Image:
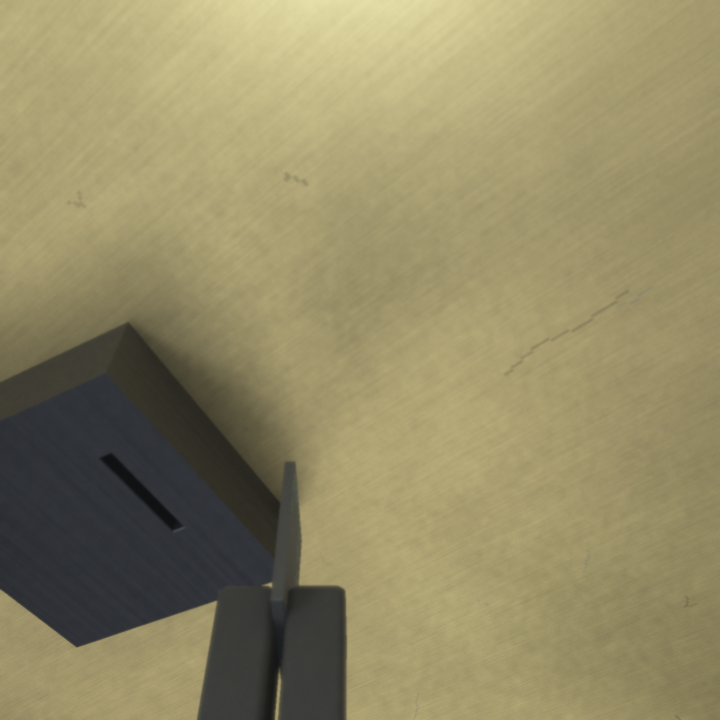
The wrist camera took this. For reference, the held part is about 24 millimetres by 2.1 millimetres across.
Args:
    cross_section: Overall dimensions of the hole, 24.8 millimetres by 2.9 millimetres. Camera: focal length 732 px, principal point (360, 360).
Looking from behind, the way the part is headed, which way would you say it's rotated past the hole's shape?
Clockwise.
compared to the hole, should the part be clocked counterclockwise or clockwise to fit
counterclockwise
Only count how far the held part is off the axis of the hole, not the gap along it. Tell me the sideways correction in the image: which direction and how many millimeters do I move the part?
Left, 31 mm
